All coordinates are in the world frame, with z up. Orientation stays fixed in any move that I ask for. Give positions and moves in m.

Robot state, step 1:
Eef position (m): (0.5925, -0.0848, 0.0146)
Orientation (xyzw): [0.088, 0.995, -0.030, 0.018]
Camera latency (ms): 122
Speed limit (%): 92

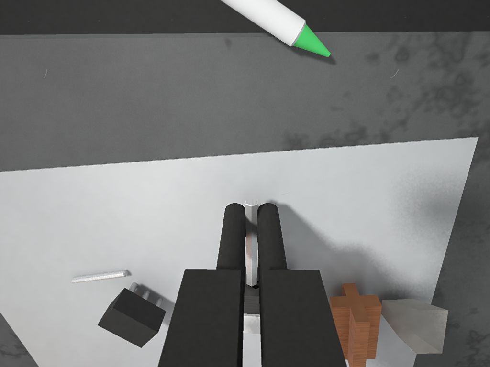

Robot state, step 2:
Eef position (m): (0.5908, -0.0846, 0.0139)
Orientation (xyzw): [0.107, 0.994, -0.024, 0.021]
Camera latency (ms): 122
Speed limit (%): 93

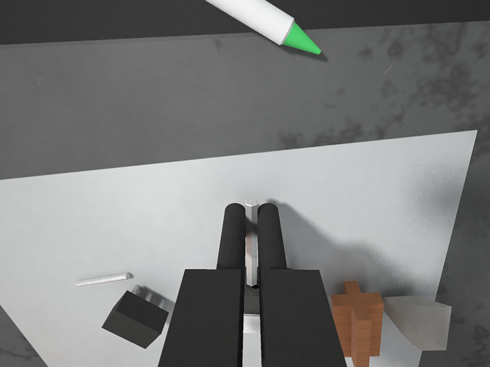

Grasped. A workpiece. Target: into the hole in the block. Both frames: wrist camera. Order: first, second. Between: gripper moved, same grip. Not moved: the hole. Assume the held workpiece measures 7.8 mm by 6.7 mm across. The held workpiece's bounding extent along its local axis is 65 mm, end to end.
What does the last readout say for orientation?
[0.107, 0.994, -0.024, 0.021]
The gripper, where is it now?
(0.5908, -0.0846, 0.0139)
